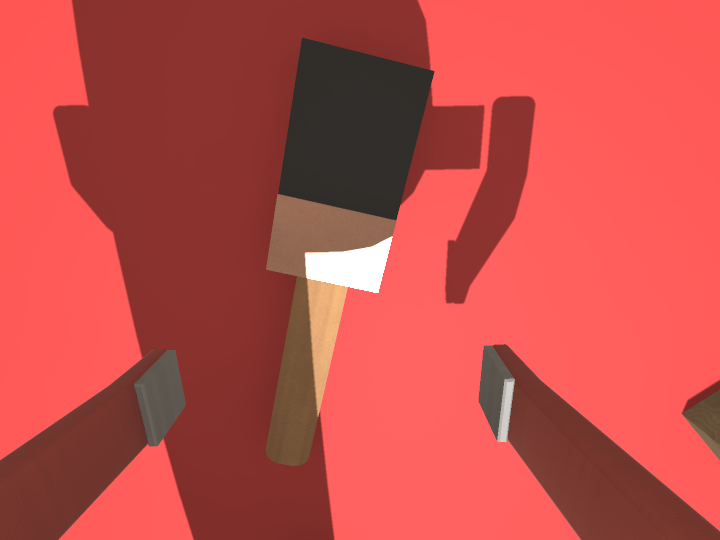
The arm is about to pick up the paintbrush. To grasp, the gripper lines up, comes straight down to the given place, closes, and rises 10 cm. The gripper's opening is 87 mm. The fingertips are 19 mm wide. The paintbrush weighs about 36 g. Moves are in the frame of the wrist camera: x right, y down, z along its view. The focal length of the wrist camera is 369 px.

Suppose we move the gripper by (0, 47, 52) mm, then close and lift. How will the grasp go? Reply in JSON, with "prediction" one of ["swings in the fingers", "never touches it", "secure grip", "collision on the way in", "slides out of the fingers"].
{"prediction": "secure grip"}

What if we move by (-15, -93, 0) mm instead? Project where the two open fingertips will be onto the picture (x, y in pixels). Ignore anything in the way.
(130, 59) and (428, 52)

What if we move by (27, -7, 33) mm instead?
(294, 333) and (523, 330)
